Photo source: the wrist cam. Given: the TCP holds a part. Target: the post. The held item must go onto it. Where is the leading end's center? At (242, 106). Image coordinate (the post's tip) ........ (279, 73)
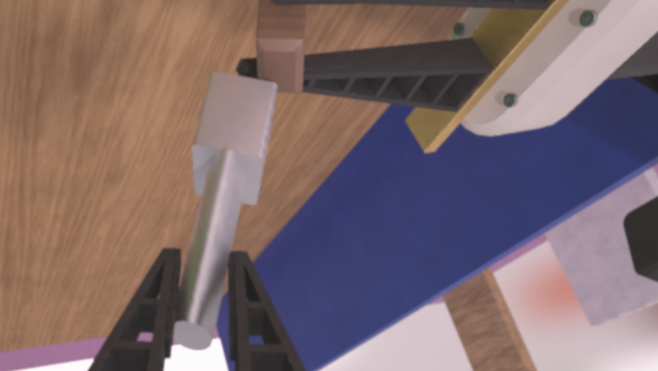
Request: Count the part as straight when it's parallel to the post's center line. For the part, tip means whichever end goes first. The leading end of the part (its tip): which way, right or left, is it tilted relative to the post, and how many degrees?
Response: Right, 6.3°
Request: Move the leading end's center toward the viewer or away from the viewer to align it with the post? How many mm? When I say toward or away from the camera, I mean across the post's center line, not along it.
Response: toward, 11.0 mm
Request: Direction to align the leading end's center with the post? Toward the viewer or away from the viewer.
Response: toward
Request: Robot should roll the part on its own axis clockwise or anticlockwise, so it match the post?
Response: anticlockwise
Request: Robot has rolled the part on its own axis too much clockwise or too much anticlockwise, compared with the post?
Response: clockwise
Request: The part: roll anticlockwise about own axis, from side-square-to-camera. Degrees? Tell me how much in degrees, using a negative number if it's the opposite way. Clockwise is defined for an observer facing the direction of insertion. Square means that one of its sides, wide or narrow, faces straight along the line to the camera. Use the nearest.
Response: 4.9
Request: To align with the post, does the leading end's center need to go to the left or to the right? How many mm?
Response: right, 8.8 mm
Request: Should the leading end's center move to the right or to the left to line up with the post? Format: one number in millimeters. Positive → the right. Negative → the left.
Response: 8.8
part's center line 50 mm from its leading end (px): (201, 288)
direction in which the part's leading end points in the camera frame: [0.17, -0.91, 0.39]
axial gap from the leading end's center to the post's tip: 2.7 mm
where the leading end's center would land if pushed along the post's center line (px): (243, 97)
